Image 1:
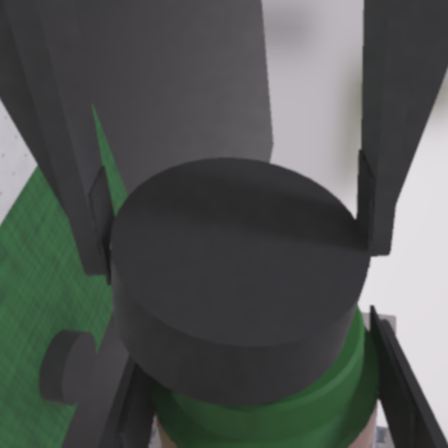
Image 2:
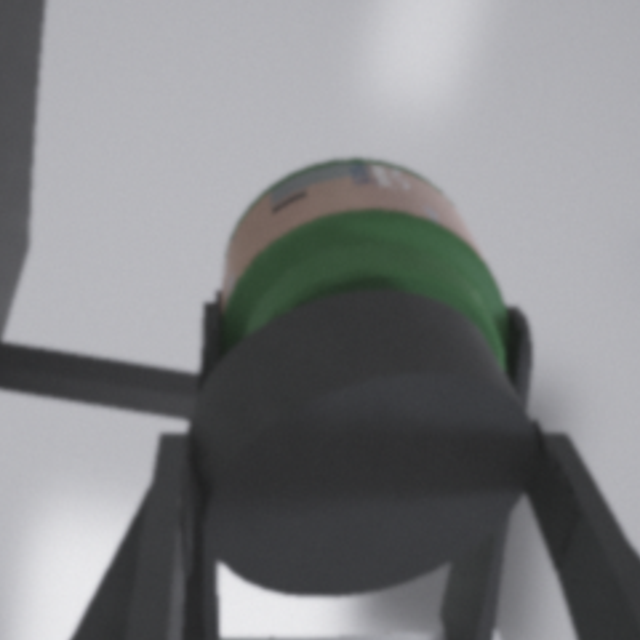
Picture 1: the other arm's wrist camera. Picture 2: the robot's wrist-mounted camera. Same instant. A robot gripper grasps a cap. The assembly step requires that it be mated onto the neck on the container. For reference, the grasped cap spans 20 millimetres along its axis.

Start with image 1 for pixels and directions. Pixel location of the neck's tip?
(261, 318)

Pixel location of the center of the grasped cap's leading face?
(233, 293)

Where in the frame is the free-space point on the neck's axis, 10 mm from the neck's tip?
(259, 288)

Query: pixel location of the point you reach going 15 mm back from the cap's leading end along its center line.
(240, 250)

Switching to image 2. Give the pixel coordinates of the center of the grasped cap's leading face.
(346, 417)

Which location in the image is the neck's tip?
(375, 390)

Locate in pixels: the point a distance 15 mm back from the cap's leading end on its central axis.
(369, 478)

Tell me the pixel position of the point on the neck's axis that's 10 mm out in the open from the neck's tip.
(382, 422)

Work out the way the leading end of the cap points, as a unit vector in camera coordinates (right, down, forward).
[-0.17, -0.71, 0.69]

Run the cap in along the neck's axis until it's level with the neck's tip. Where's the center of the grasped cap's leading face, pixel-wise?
(342, 389)

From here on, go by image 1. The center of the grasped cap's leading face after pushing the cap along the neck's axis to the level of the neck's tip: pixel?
(235, 319)

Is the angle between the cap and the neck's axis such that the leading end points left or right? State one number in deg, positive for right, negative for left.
-10

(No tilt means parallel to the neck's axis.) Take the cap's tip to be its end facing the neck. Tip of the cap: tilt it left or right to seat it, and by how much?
Right by 10°

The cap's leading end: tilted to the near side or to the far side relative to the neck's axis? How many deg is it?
8 degrees to the far side

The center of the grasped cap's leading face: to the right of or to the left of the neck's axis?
Left

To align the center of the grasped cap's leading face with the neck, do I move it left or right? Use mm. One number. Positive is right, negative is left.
6.5
